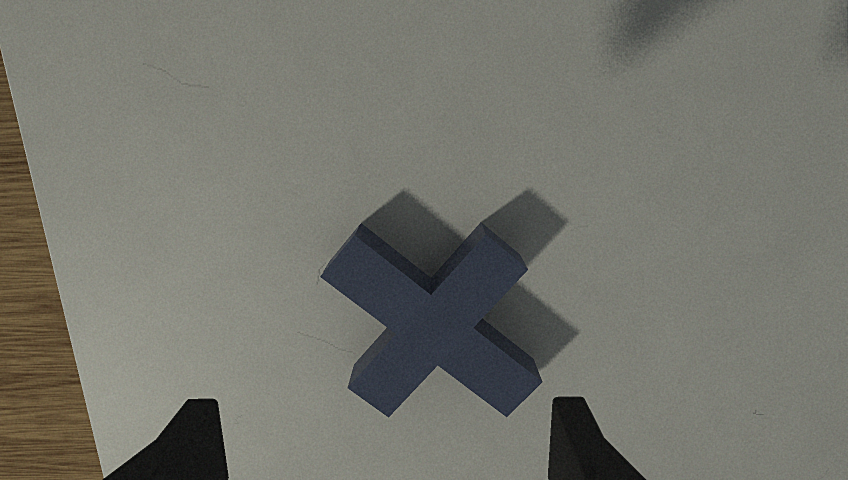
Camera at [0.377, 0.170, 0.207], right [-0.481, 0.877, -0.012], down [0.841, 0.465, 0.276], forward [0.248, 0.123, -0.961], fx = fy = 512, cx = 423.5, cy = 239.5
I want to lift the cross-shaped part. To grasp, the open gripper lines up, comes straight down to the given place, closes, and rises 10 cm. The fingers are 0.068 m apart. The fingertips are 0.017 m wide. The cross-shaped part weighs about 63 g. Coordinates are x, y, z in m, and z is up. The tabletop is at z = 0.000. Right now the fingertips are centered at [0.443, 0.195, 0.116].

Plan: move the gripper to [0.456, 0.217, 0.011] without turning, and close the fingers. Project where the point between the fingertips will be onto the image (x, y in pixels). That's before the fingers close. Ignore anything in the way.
[436, 320]

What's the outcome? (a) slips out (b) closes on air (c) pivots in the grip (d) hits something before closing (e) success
e

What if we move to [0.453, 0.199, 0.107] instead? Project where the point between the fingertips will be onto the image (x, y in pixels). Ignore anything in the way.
[381, 451]

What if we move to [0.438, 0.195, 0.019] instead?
[412, 268]
